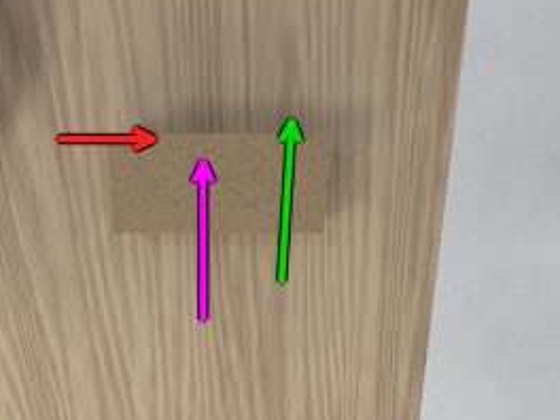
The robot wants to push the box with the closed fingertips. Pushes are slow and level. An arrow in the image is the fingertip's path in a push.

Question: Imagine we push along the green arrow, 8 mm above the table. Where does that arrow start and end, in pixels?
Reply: From (281, 280) to (291, 122)

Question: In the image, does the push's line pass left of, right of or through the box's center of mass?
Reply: Right of it

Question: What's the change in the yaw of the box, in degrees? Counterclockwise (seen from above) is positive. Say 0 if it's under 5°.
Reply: 52
